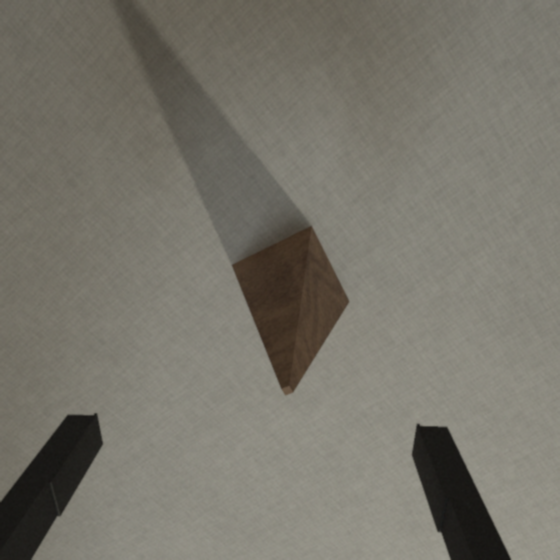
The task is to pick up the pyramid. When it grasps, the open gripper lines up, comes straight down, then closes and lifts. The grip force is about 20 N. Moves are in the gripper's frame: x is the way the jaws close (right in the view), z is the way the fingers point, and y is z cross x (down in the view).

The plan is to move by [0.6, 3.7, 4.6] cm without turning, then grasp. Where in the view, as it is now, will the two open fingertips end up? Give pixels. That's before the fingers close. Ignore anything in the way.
[177, 421] and [387, 428]

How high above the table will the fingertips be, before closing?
8.6 cm

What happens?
The fingers miss it, and close on air.

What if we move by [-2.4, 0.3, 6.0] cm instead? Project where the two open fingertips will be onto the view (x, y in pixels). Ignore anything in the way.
[108, 331] and [316, 336]

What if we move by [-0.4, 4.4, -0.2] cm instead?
[106, 541] and [383, 553]

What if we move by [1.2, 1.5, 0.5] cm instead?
[152, 457] and [441, 467]

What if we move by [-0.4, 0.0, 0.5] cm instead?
[94, 415] and [394, 425]

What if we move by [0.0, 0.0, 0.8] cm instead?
[112, 410] and [406, 419]

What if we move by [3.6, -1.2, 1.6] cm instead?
[234, 366] and [527, 374]
